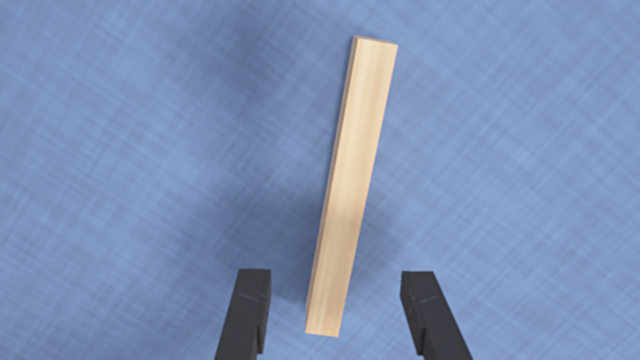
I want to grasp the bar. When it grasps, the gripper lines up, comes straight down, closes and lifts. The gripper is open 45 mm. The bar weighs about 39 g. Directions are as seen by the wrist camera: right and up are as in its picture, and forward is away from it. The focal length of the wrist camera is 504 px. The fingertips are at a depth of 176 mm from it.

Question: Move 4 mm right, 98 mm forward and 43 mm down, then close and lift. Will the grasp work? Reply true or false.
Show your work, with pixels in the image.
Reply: Open fingertips: (296, 325) and (379, 325)
Their height above the table: 15 mm
Way in: clear.
The fingers overlap it by 10 mm from their tips.
Width at the pads: 16 mm
Once gripped, the pads press on it head-on.
Weight: about 39 g
Center of mass: (345, 193), 74 mm horizontally from the middle of where it's gripped
The pads can hold that.
Answer: true
